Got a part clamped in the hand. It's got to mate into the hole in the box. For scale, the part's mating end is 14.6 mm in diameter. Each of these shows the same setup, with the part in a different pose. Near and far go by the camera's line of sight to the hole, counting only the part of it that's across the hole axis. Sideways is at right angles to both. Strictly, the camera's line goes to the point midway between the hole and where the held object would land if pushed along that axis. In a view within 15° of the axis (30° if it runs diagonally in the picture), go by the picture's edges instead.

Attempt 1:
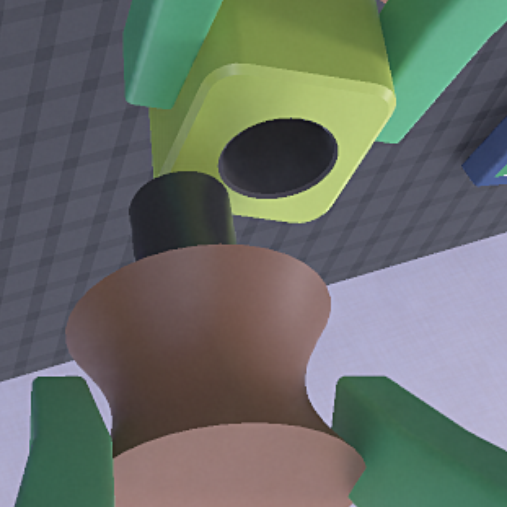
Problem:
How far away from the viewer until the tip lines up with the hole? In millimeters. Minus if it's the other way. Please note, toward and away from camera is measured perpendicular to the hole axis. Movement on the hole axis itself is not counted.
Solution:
-3.3
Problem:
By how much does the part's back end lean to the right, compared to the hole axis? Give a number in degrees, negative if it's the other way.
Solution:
+3

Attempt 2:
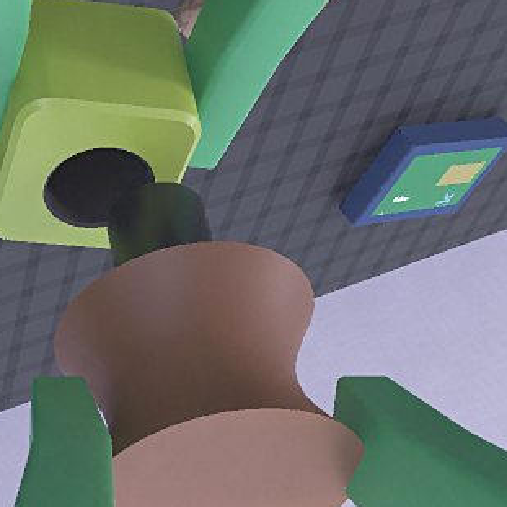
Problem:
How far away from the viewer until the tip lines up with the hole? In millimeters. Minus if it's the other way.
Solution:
-2.9
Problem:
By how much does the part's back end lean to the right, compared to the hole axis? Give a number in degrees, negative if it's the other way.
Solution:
+2

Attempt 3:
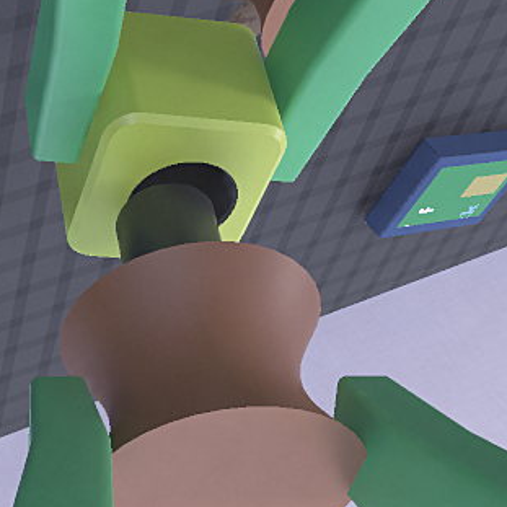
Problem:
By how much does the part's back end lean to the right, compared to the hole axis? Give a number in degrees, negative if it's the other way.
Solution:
0

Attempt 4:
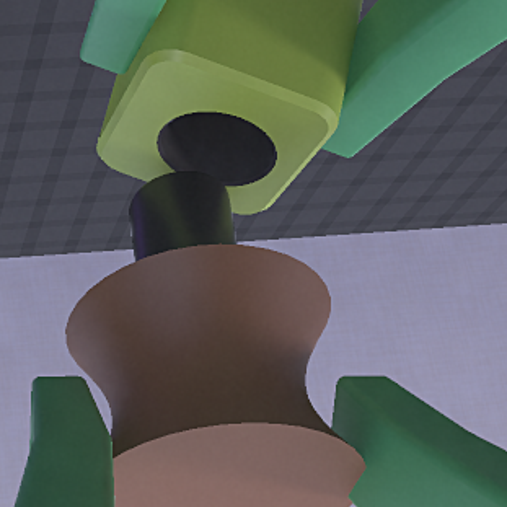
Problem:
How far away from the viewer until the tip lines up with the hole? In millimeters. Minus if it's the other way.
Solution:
-10.1
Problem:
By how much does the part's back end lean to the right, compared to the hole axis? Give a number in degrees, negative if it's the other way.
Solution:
+17

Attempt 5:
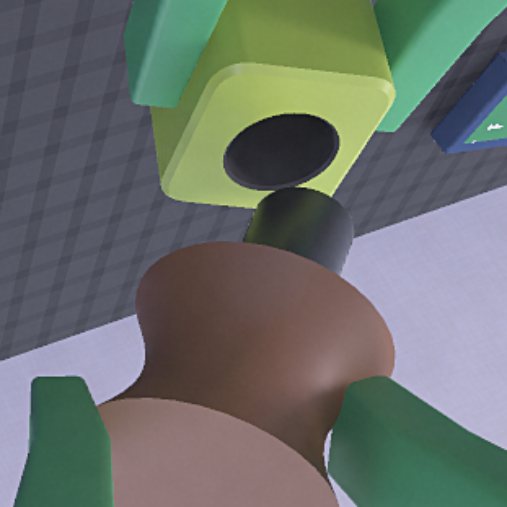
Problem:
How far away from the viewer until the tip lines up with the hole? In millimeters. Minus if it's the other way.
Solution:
-4.7
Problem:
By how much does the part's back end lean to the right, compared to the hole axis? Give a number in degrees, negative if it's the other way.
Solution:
-23

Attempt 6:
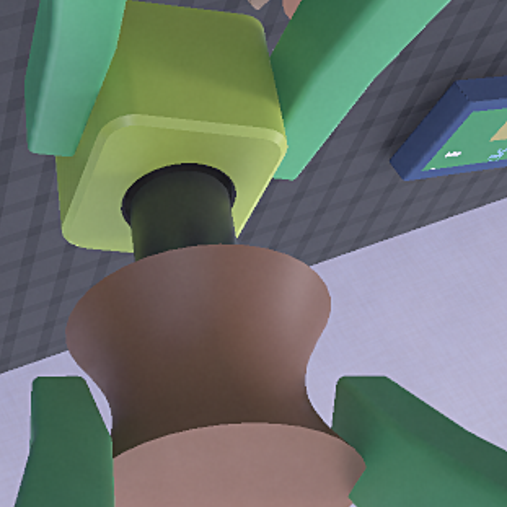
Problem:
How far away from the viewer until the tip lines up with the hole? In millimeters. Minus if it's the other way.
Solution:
0.0
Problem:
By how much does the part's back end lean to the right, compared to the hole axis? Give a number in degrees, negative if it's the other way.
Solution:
0

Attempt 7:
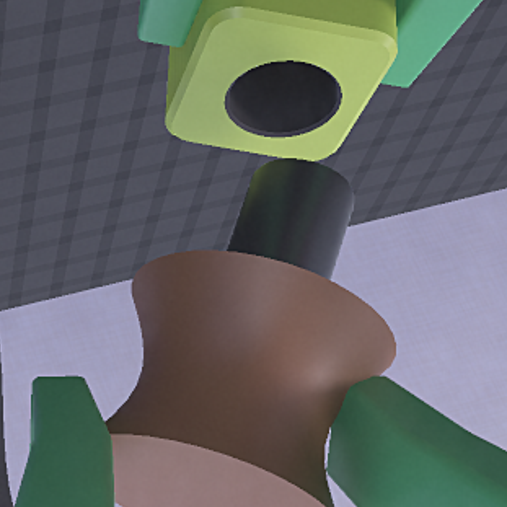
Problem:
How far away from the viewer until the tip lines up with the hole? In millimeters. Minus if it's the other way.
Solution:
+0.7
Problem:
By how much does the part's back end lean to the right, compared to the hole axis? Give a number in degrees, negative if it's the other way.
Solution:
-15

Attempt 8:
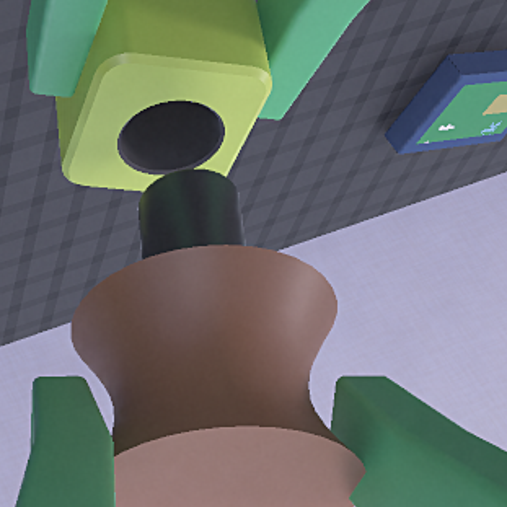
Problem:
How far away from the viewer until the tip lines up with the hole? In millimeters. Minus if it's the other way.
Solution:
+5.4
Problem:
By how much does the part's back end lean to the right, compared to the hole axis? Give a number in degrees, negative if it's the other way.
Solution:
-2
